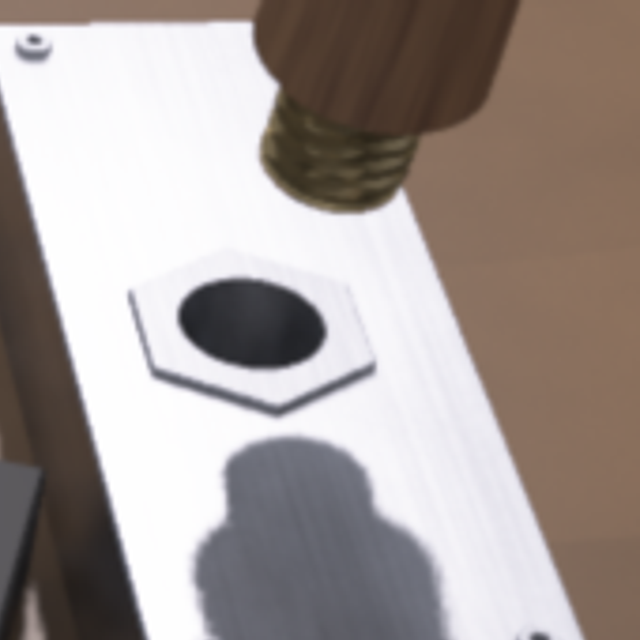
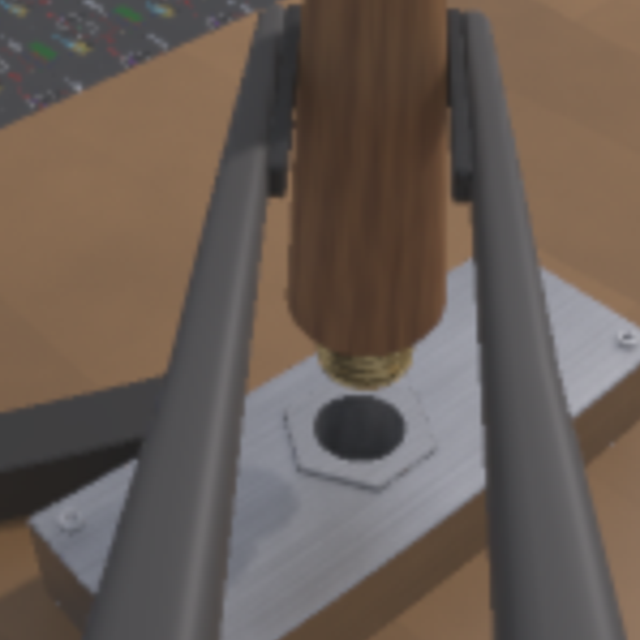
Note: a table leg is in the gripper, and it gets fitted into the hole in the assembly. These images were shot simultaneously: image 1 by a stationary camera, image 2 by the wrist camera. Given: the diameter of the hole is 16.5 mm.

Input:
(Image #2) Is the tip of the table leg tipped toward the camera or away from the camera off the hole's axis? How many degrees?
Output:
away, 7 degrees
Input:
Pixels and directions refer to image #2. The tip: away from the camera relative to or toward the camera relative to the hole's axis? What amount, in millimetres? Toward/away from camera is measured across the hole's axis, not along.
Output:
toward, 5 mm
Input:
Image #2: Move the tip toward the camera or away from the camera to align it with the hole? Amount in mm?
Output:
away, 5 mm
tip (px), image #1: (328, 167)
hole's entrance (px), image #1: (251, 323)
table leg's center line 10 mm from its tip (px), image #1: (357, 91)
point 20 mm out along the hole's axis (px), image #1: (286, 170)
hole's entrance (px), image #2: (359, 427)
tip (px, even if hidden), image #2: (364, 355)
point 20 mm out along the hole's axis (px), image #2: (363, 347)
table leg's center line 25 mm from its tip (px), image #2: (367, 249)
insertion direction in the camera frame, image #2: [-0.04, 0.87, 0.50]
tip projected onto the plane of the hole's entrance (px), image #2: (359, 446)
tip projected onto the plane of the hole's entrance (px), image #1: (287, 340)
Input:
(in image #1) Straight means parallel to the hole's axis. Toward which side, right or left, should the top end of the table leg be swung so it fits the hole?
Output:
left
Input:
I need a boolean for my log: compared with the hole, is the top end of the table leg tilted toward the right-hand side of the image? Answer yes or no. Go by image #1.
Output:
yes
